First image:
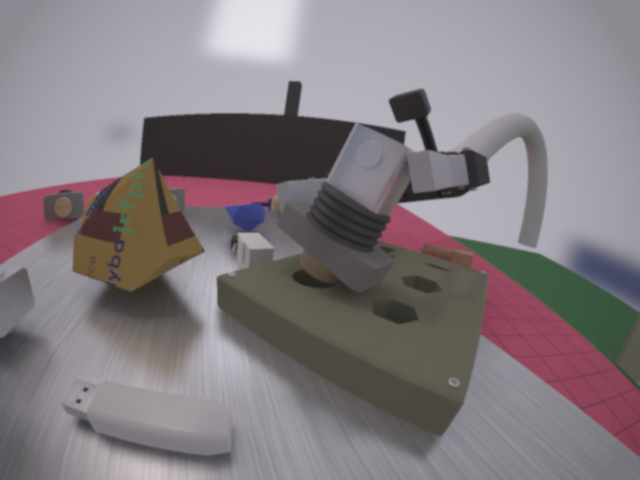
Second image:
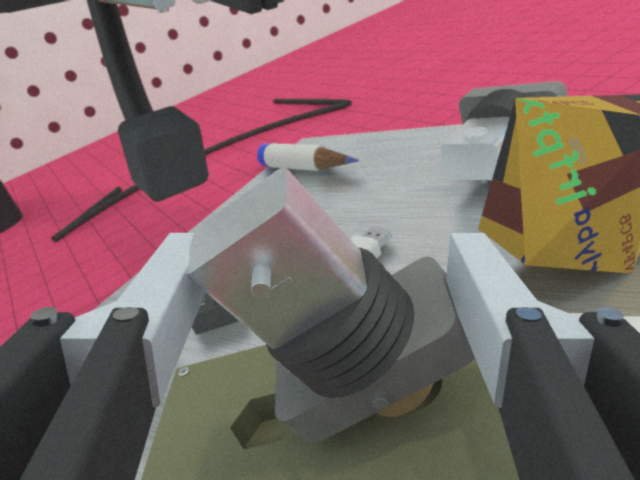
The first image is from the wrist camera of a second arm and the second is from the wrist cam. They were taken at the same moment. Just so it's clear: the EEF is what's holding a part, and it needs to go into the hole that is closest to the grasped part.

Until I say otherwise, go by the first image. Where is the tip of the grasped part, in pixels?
(319, 269)
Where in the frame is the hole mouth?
(314, 278)
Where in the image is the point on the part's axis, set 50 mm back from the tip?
(367, 182)
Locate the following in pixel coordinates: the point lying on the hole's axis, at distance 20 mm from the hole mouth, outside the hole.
(319, 240)
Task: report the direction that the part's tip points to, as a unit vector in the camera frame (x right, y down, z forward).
[-0.43, 0.82, 0.37]
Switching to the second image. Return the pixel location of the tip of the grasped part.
(401, 381)
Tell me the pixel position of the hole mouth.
(403, 384)
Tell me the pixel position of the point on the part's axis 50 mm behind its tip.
(295, 277)
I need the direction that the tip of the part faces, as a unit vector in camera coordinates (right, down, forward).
[0.60, 0.64, 0.48]
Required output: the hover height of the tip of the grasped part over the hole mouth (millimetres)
4.3 mm
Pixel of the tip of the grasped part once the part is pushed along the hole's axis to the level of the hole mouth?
(405, 392)
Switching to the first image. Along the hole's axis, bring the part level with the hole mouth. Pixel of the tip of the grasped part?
(318, 276)
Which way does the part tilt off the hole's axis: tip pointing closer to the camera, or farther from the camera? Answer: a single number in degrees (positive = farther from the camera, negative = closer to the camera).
6
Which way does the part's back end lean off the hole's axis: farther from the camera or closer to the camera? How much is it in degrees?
Closer, 6°
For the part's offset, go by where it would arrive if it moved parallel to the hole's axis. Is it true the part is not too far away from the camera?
No
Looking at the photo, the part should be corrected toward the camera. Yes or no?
Yes
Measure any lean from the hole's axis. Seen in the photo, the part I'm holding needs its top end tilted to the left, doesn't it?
Yes
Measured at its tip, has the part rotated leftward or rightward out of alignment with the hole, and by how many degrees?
Leftward, 19°
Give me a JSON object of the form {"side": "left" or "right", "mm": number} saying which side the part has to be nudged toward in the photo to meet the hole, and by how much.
{"side": "left", "mm": 1.7}
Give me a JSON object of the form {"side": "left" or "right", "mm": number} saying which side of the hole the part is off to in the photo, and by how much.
{"side": "right", "mm": 1.7}
